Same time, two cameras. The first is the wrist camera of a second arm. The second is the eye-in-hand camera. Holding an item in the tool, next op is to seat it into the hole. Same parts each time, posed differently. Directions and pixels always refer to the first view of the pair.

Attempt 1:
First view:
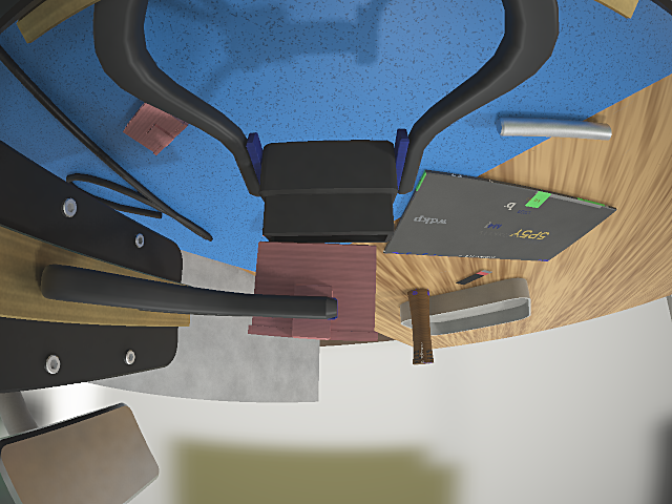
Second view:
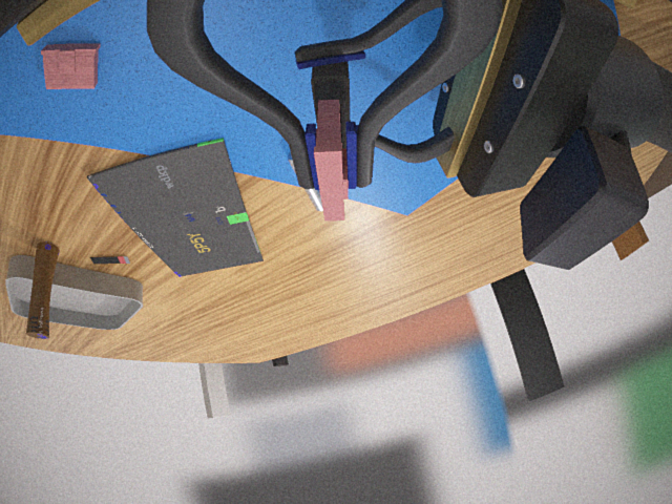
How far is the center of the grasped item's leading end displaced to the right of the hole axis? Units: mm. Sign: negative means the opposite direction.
-2.6

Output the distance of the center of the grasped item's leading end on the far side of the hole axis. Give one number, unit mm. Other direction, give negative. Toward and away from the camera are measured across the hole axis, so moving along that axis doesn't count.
0.3
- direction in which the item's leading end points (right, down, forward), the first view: [0.04, -0.97, 0.22]

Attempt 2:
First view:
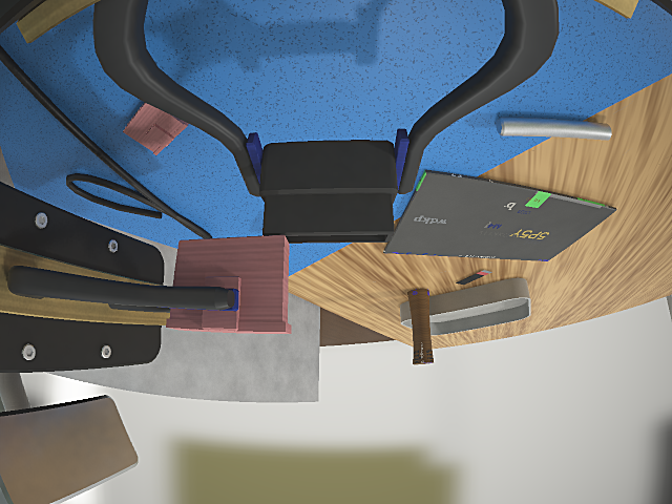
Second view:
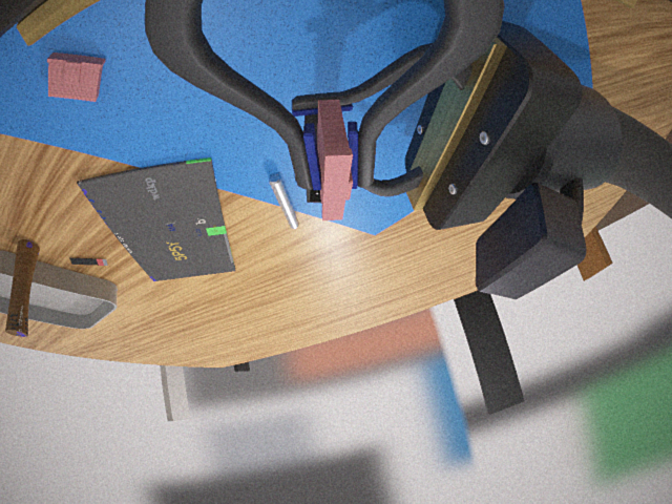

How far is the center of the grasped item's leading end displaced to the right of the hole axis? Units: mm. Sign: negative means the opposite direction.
-22.8
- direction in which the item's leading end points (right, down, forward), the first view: [-0.02, -0.94, 0.33]

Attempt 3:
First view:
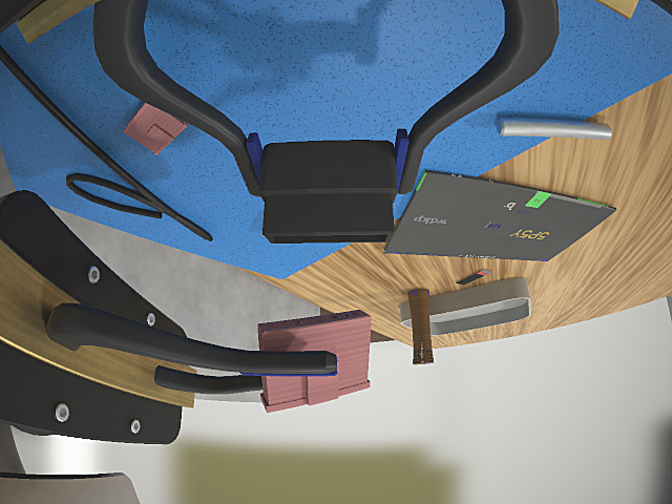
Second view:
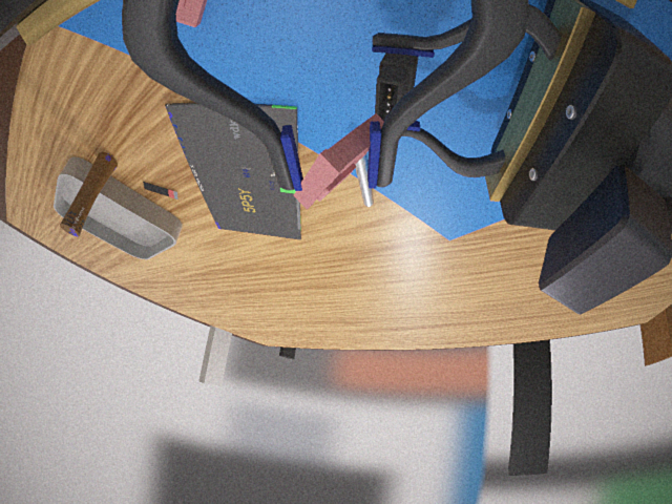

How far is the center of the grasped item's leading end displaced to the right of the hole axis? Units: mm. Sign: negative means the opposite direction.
-2.8

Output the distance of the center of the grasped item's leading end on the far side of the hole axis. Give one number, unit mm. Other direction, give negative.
3.0
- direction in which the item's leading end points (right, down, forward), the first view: [0.02, -0.99, -0.14]

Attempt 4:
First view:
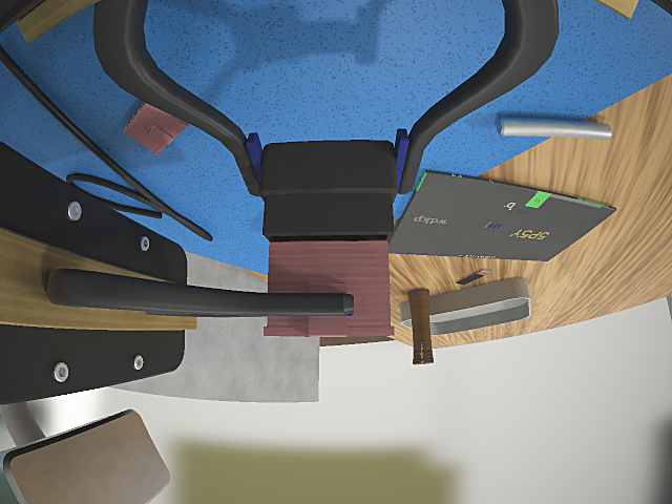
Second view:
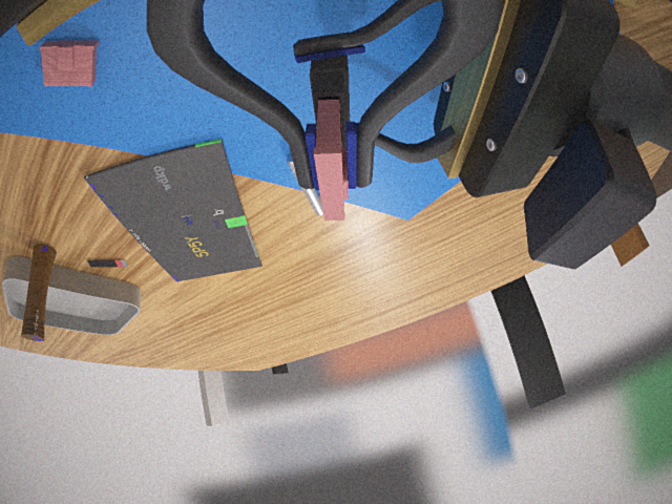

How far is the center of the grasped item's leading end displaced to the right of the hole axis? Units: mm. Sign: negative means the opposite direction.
0.0

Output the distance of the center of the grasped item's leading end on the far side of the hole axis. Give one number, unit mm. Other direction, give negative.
0.0
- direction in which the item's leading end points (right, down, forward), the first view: [-0.01, -0.98, 0.22]

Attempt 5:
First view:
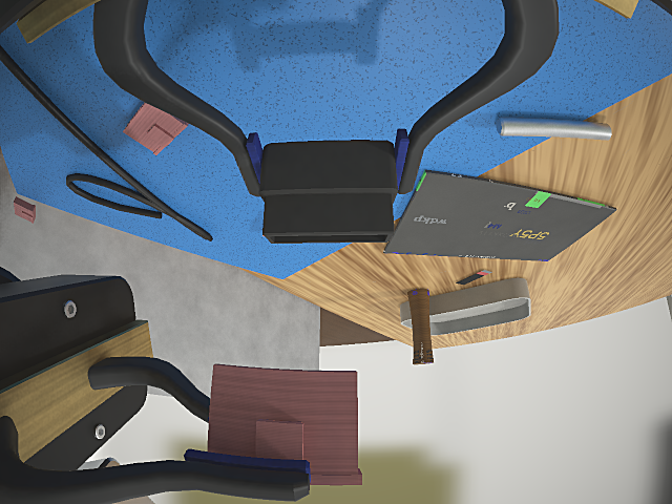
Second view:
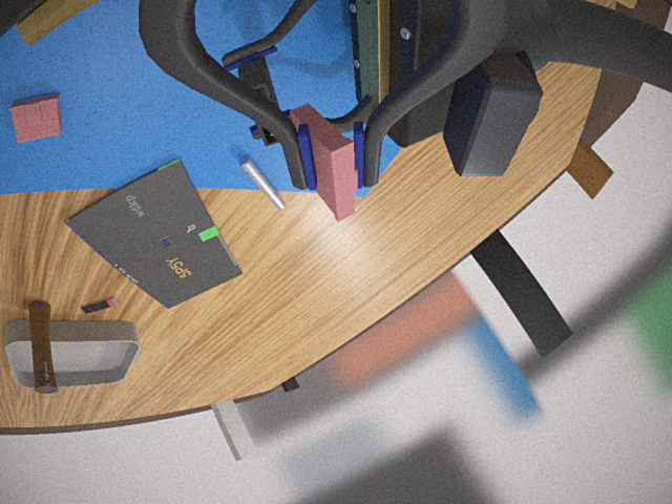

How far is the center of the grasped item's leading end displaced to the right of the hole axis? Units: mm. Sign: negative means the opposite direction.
-9.1

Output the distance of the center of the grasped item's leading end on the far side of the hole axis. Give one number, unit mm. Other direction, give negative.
-10.0
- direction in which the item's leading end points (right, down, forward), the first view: [0.01, -0.87, 0.49]

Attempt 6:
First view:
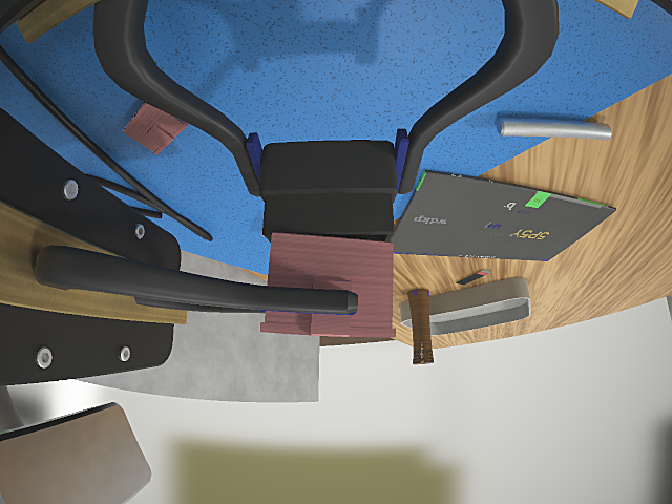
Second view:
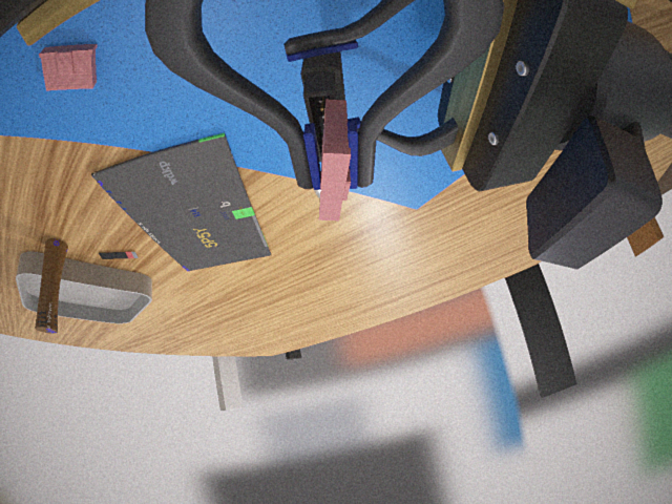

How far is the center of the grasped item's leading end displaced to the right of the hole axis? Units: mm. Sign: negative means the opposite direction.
0.9

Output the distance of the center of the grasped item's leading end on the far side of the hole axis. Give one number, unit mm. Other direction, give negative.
-2.1
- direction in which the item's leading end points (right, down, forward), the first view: [0.04, -0.97, 0.24]
